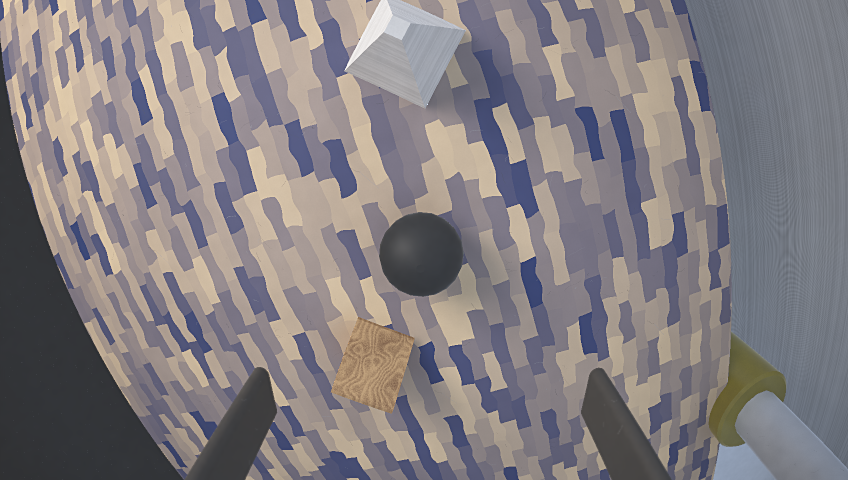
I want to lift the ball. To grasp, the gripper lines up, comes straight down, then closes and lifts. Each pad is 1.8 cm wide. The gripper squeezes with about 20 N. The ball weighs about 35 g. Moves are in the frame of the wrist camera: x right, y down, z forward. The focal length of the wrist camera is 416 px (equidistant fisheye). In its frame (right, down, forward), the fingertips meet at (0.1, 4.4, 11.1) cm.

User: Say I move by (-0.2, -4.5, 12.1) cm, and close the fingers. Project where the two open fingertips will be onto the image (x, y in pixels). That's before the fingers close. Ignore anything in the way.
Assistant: (342, 239) and (503, 239)

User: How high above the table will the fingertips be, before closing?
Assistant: 2.7 cm

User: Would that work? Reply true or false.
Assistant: true

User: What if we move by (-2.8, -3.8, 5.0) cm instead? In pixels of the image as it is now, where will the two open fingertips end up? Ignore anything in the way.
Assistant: (250, 255) and (473, 256)

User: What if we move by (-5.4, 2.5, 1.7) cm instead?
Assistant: (169, 419) and (402, 446)

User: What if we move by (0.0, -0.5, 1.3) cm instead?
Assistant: (286, 362) and (571, 362)

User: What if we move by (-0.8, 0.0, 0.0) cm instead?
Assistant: (250, 388) and (559, 393)
